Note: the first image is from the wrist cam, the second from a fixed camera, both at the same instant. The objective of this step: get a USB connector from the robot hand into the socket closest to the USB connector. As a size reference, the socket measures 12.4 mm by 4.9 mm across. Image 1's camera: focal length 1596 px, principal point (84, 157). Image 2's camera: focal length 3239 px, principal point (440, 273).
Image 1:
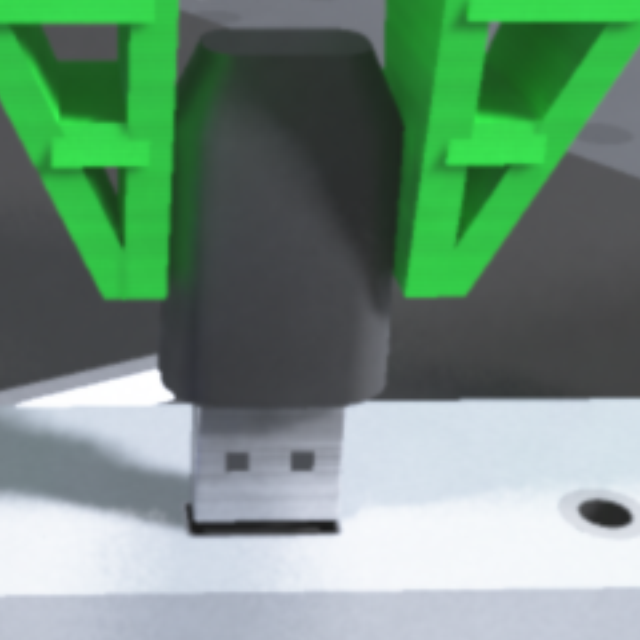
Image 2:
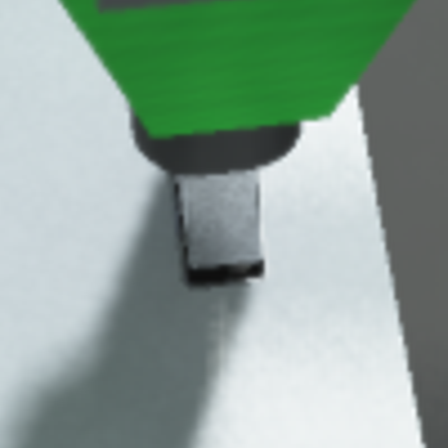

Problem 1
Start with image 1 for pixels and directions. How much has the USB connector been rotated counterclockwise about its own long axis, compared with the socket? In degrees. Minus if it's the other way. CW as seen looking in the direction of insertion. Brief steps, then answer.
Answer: Across its lower end, its midline runs from (191, 508) to (334, 506)
Matched to the socket, that would run from (191, 508) to (334, 506)
So it's rolled about 0°
Answer: 0
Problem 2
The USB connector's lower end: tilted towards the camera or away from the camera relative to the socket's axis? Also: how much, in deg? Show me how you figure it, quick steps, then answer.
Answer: If it were straight, the USB connector would be seen about 57° from end-on
It's seen about 57° from end-on
Its top leans 57 - 57 = 0°
Answer: 0°
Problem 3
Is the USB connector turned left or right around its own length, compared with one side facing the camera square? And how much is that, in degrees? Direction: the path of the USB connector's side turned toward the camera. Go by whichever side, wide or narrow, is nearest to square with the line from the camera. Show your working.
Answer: Across its lower end, its midline runs from (191, 508) to (334, 506)
Square to the camera, that would run from (191, 501) to (335, 512)
So it's rolled about 9° right
Answer: 9° right
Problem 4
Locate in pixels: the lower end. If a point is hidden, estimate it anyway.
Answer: (263, 507)
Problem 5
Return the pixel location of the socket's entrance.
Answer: (260, 518)
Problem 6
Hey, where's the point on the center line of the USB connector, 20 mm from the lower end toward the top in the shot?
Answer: (273, 288)
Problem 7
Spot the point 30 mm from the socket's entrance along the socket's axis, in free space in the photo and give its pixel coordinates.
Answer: (277, 182)
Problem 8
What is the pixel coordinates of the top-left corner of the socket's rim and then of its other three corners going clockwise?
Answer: (184, 502), (329, 501), (339, 533), (189, 535)
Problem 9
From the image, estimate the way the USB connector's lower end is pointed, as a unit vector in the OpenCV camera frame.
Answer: [0.00, 0.94, 0.35]
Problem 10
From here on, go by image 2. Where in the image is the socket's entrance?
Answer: (216, 205)
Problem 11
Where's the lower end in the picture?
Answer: (215, 192)
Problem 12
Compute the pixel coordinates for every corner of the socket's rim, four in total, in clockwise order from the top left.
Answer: (167, 136), (242, 128), (266, 277), (188, 285)
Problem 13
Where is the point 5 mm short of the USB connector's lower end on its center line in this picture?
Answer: (212, 141)
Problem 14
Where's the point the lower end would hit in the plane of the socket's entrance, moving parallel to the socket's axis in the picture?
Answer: (215, 203)
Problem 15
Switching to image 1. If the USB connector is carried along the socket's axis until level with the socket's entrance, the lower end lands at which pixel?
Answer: (262, 518)
